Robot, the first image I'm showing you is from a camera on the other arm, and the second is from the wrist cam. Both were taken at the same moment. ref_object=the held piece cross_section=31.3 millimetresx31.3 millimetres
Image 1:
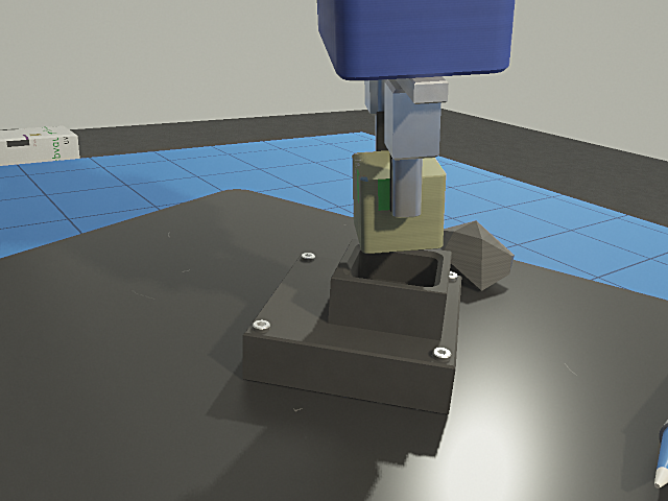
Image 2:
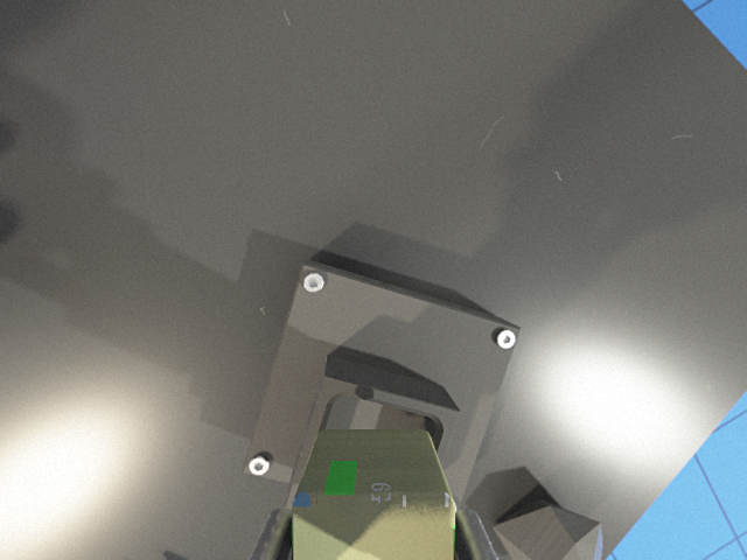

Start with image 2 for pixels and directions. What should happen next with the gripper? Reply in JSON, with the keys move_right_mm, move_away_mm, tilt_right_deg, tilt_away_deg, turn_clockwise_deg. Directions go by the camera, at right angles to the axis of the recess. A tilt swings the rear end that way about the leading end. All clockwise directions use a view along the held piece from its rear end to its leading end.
{"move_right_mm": 0.9, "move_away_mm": 1.1, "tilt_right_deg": 4, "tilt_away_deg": 6, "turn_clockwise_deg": 17}

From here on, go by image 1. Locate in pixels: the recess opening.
[395, 263]

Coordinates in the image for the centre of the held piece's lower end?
[396, 233]

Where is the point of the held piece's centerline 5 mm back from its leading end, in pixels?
[396, 222]

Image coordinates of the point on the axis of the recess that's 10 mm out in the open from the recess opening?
[397, 240]

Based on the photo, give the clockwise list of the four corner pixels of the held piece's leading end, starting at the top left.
[354, 220], [425, 215], [443, 248], [363, 254]

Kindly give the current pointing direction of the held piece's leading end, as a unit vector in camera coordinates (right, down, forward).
[0.04, 0.89, 0.46]

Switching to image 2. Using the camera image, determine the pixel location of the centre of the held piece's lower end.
[373, 485]

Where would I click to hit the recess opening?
[373, 459]

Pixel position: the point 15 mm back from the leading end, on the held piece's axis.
[373, 522]

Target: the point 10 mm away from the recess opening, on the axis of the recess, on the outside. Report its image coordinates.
[376, 480]

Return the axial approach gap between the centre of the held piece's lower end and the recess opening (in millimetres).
13.3

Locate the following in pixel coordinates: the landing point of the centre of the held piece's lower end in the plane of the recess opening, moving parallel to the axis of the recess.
[369, 456]

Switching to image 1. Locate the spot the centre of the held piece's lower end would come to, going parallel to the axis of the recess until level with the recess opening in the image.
[393, 264]
